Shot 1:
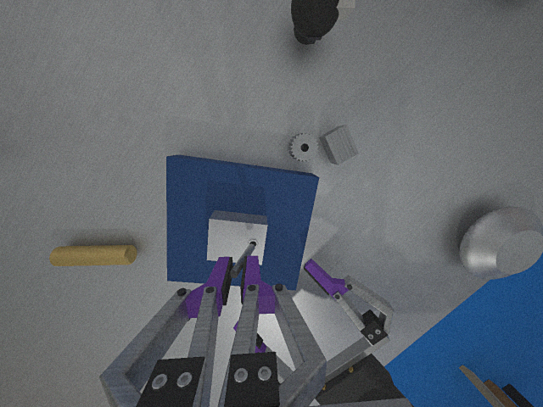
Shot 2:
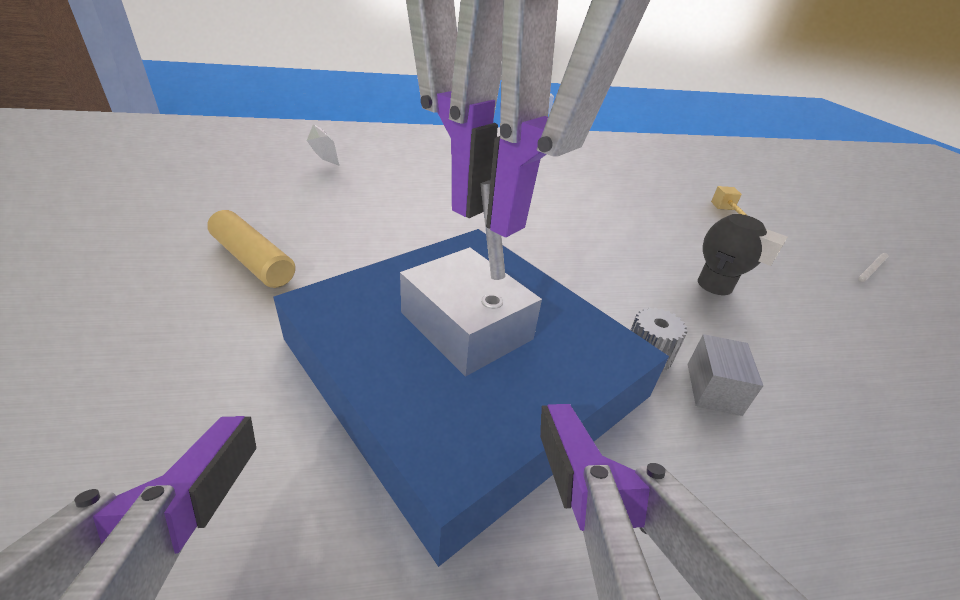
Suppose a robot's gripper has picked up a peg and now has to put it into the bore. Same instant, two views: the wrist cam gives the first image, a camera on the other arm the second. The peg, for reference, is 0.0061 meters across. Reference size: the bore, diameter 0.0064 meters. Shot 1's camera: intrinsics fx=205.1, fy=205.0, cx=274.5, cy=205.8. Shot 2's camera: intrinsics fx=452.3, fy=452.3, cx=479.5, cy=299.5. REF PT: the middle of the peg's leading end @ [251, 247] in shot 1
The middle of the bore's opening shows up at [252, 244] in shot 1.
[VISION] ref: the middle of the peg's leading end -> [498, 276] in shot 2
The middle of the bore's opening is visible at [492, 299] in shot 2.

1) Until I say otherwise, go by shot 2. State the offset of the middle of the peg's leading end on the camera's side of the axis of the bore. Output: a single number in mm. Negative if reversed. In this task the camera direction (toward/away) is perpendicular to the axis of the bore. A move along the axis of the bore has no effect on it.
-3
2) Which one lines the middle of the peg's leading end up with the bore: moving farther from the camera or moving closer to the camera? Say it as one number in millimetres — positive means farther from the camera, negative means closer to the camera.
-3
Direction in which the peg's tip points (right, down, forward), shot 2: [0.11, 0.89, 0.44]
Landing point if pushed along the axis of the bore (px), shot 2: [495, 296]
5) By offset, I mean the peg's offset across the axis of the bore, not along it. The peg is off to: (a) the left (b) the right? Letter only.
b
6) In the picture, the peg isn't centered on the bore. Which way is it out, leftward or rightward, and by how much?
Rightward, 1 mm
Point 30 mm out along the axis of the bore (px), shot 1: [251, 262]
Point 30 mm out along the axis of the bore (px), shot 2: [500, 239]
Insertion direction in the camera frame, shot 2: [-0.08, 0.79, 0.61]
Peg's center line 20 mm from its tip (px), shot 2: [493, 231]
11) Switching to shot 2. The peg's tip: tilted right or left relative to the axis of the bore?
Right
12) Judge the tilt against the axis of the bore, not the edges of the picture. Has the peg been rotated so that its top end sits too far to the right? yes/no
no
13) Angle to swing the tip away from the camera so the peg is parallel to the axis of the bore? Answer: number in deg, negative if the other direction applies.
+10
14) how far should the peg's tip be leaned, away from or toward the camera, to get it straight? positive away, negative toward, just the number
+10°
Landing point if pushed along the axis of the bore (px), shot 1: [252, 241]
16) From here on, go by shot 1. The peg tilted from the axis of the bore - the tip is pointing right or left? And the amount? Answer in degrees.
16° right
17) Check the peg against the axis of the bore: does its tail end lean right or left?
Left
